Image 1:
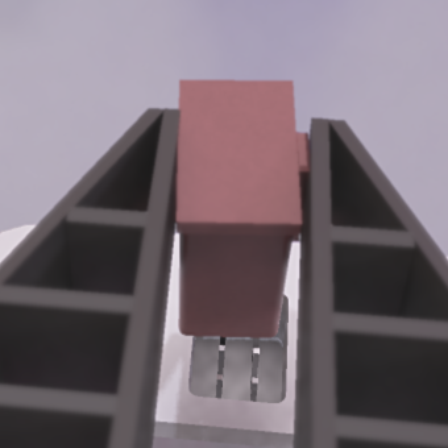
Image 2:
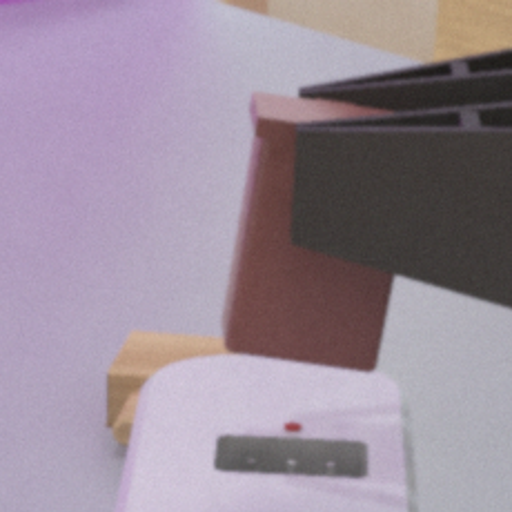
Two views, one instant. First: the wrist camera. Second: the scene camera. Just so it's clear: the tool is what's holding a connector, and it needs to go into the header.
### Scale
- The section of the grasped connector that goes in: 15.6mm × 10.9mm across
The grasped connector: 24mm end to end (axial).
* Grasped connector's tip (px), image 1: (227, 276)
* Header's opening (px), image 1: (239, 342)
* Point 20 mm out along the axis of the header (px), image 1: (248, 236)
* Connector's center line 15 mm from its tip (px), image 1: (233, 201)
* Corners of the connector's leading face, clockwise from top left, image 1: (179, 218), (273, 219), (278, 339), (177, 337)
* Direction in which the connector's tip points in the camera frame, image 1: [0.04, 0.59, 0.81]
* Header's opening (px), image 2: (291, 455)
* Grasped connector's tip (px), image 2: (297, 347)
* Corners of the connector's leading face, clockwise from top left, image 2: (220, 320), (367, 341), (376, 374), (224, 352)
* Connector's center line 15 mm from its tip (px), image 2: (323, 205)
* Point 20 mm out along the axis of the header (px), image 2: (301, 272)
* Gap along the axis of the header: 12.6 mm
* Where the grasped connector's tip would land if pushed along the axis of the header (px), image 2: (290, 462)
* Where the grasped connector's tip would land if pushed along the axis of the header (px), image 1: (223, 340)
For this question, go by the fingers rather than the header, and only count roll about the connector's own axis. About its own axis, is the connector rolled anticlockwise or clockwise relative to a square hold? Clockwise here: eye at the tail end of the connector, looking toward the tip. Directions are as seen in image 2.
Anticlockwise
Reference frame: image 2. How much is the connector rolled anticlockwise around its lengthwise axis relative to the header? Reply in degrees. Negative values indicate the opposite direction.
+4
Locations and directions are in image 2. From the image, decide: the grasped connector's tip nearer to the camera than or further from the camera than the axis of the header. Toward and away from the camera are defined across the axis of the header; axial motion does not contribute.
Nearer
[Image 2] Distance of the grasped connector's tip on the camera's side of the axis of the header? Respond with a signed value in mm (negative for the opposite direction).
+2.0
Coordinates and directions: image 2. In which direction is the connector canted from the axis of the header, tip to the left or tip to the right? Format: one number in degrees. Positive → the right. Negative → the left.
-7
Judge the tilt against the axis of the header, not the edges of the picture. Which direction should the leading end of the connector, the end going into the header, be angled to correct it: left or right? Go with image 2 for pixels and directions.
right
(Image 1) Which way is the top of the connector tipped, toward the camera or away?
toward
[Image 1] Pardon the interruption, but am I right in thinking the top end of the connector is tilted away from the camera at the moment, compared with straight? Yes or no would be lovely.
No
